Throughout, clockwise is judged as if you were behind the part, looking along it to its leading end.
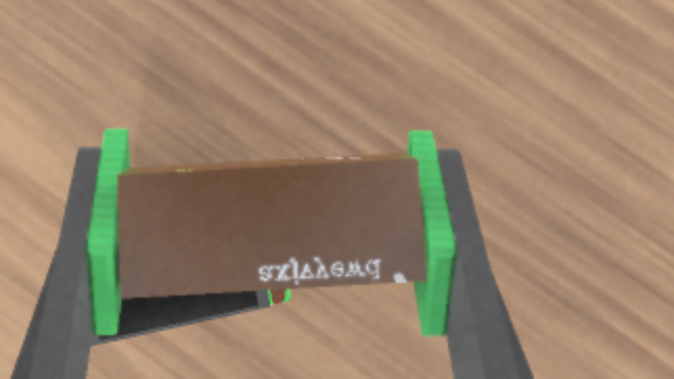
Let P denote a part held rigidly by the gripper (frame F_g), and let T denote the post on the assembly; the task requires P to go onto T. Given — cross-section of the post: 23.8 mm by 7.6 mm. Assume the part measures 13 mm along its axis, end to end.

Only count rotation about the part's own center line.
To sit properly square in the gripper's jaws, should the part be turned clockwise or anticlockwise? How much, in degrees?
3 degrees clockwise
